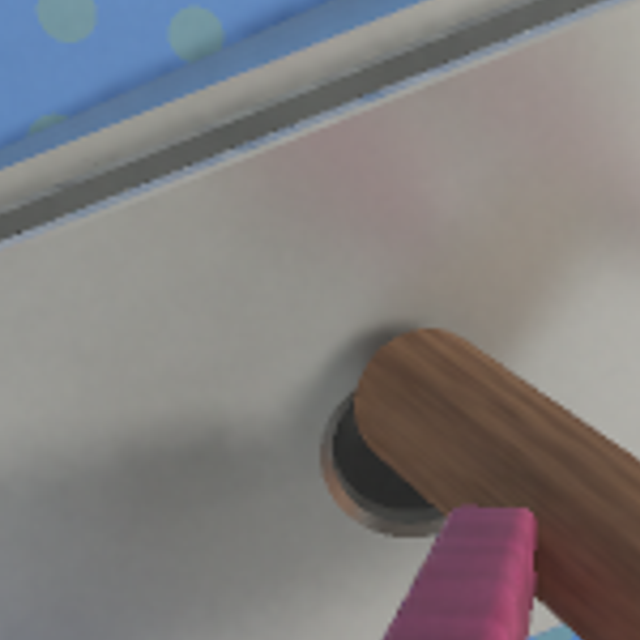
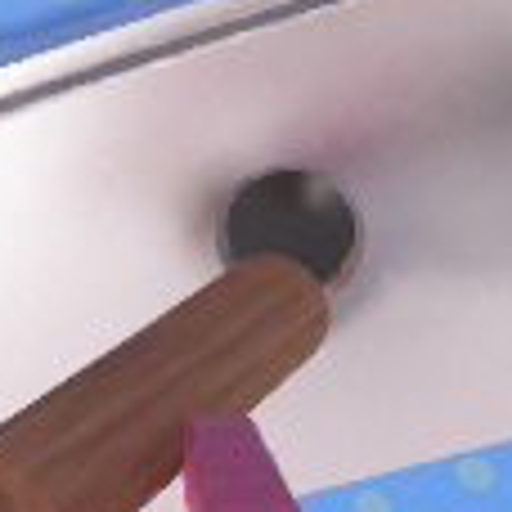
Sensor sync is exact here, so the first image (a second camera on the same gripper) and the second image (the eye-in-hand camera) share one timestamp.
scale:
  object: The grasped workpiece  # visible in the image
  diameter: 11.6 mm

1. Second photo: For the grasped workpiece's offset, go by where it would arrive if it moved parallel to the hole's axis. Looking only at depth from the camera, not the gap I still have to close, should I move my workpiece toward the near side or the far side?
Toward the near side.

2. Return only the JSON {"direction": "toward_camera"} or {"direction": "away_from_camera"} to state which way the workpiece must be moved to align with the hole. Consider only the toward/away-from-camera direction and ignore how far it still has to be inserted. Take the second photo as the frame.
{"direction": "toward_camera"}

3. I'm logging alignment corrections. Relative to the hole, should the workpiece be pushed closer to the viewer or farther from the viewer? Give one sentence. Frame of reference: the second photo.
It should be pushed closer to the viewer.

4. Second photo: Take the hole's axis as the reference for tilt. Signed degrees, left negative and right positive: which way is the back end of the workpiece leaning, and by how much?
-20°
